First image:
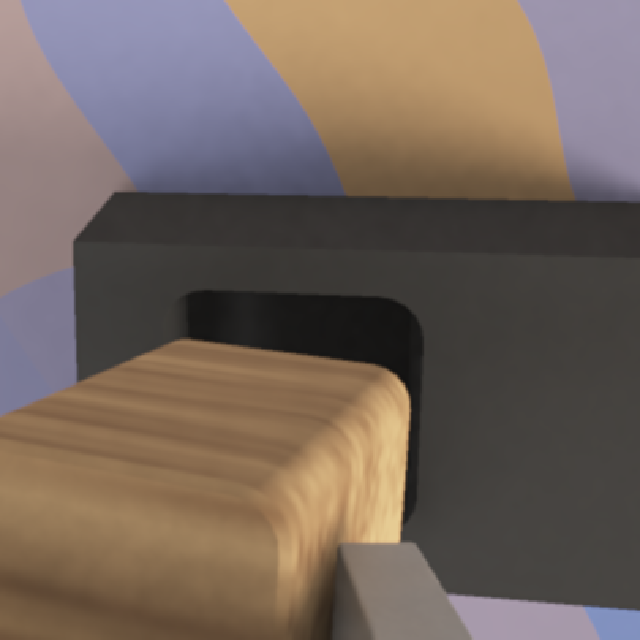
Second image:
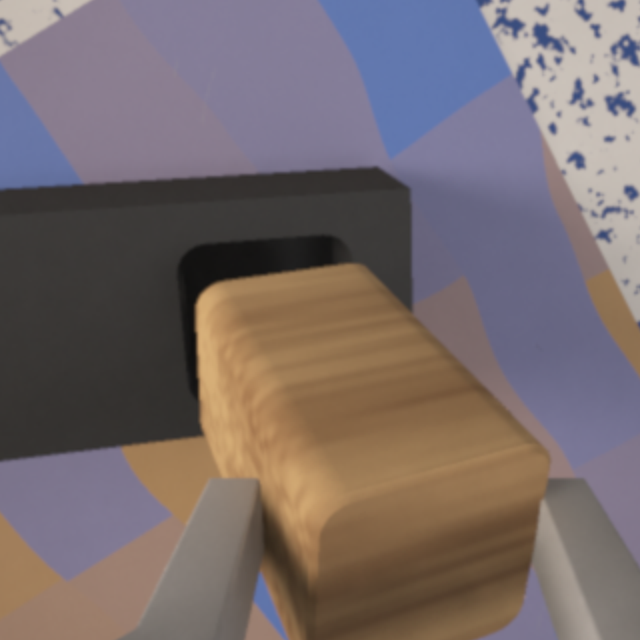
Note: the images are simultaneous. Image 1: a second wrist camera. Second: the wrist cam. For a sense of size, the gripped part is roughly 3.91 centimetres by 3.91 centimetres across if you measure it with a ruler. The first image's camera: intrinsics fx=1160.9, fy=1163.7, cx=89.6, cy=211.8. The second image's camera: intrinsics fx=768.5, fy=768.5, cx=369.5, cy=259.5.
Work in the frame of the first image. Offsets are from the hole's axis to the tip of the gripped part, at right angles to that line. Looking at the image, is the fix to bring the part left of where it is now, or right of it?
The fix is to bring it right.

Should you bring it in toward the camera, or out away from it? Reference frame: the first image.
In toward the camera

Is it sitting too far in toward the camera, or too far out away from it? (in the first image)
Too far out away from it

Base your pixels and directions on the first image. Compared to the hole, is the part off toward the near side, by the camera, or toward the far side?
Toward the far side, 1.2 mm.

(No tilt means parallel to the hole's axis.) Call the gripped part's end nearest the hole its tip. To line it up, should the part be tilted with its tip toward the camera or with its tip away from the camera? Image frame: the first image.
Tilt it 9° with its tip toward the camera.

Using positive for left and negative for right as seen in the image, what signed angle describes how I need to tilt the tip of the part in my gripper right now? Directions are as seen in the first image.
13°

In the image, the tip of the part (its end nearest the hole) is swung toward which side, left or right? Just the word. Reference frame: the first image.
right

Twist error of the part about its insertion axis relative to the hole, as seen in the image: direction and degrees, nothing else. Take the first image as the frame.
clockwise 2°

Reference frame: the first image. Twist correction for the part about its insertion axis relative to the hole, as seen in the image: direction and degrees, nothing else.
counterclockwise 2°

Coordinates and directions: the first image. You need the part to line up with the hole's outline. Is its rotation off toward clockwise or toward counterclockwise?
It's off toward clockwise.
